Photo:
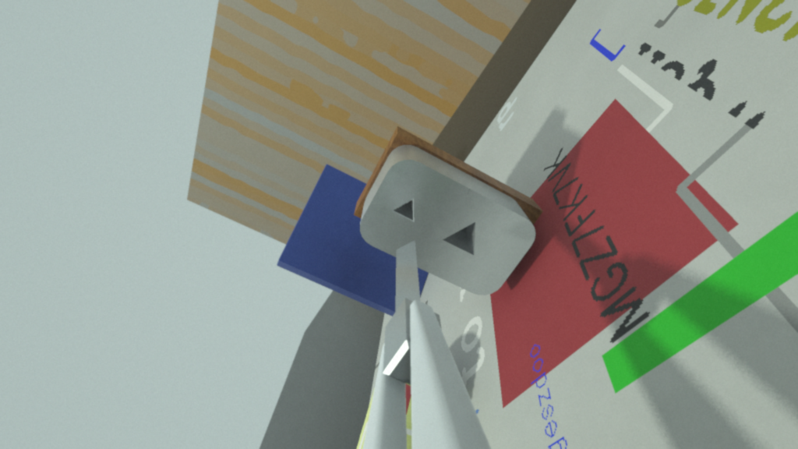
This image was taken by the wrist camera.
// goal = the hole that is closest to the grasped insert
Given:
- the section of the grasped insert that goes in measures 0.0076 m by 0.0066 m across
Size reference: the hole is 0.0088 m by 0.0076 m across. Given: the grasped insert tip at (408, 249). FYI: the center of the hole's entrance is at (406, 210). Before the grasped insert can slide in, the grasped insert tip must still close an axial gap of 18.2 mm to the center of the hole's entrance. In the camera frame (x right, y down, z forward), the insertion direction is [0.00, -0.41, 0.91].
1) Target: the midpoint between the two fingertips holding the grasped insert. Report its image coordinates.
(407, 325)
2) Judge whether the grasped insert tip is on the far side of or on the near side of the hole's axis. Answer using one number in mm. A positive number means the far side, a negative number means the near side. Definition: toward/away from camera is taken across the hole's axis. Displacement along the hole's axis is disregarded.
7.8
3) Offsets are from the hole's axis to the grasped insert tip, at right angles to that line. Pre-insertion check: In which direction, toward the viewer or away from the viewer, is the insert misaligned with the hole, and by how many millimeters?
Away from the viewer, 7.8 mm
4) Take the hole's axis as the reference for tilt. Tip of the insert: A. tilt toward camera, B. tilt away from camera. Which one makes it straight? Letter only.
A
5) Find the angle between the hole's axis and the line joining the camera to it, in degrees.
22 degrees
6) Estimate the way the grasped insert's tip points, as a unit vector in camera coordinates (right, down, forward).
[0.00, -0.36, 0.93]
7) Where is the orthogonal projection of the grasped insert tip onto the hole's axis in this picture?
(407, 230)
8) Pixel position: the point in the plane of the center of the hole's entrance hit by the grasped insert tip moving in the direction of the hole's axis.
(407, 228)
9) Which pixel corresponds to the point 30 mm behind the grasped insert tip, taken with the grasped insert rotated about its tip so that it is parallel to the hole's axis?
(411, 297)
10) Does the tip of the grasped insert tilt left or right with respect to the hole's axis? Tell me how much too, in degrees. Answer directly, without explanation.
0 degrees
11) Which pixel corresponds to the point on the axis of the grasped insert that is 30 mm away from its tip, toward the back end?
(410, 293)
